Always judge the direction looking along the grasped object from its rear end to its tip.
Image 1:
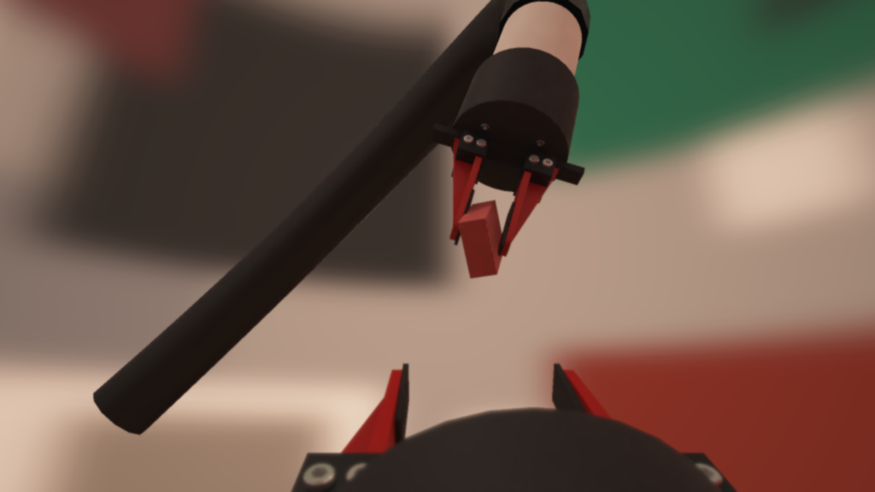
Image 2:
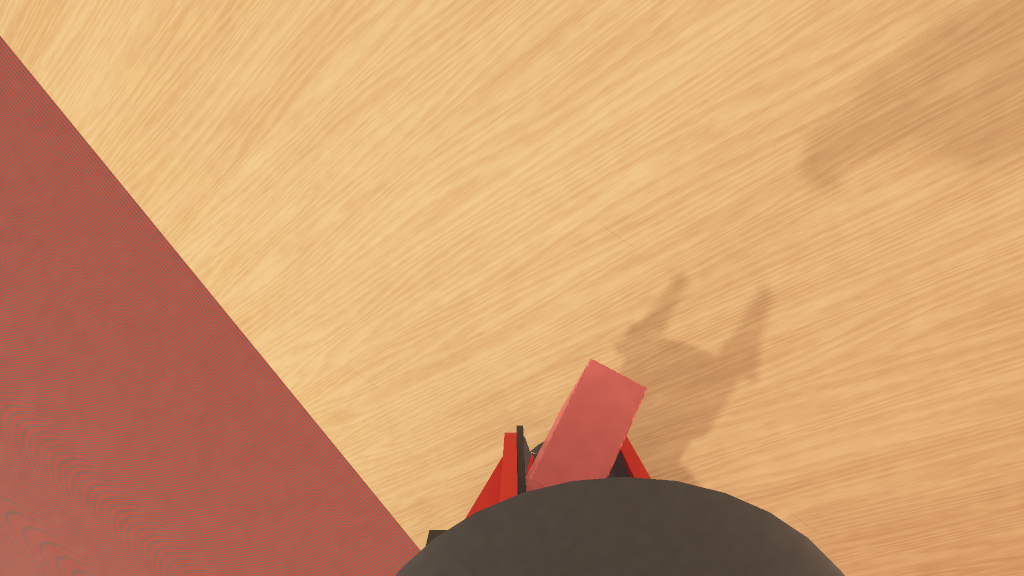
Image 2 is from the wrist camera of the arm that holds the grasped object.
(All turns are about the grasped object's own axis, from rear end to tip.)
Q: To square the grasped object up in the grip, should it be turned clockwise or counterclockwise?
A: counterclockwise
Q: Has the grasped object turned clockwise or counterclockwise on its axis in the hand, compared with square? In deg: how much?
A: clockwise, 29 deg
